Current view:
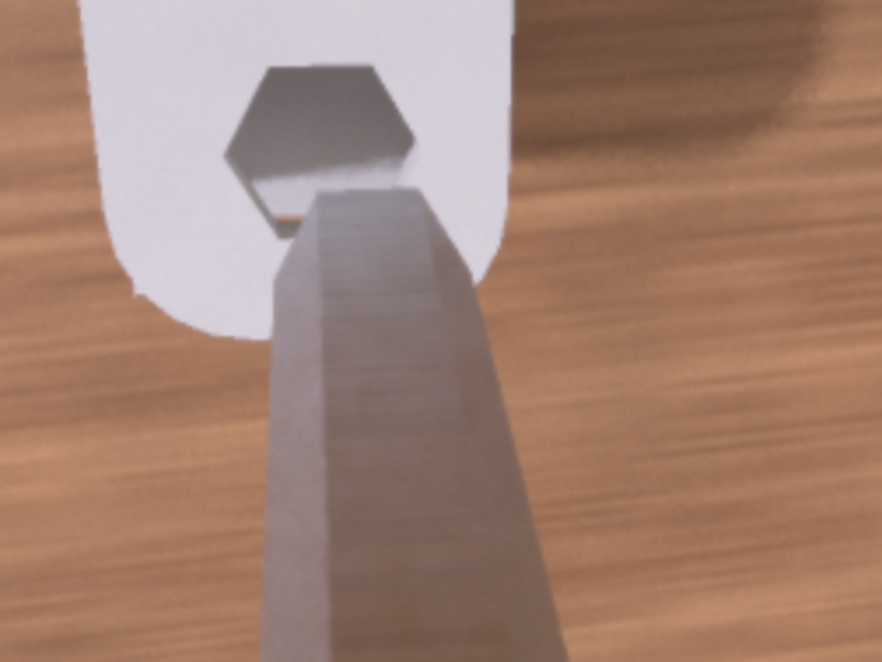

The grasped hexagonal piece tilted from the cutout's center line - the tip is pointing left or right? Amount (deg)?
2° right

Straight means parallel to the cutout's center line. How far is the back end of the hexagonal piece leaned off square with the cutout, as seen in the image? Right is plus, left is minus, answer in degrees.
-2°

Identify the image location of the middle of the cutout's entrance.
(324, 154)

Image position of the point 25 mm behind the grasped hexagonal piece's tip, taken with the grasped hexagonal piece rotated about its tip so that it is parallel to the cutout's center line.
(398, 394)

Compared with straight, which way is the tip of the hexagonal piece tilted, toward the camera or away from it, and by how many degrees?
Away from the camera, 6°

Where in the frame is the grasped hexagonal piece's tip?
(373, 275)

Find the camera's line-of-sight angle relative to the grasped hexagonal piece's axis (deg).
18

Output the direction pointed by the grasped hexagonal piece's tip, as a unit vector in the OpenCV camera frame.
[-0.12, -0.54, 0.83]

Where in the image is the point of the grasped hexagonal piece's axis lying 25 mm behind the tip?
(383, 370)

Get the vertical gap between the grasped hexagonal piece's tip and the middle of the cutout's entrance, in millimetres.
30.1

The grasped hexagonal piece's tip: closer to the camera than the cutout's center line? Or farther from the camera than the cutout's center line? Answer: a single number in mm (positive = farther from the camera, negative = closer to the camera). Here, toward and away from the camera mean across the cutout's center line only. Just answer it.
+1.4

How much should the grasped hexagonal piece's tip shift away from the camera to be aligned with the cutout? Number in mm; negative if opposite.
-1.4

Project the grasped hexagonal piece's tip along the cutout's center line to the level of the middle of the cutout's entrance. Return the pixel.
(348, 162)
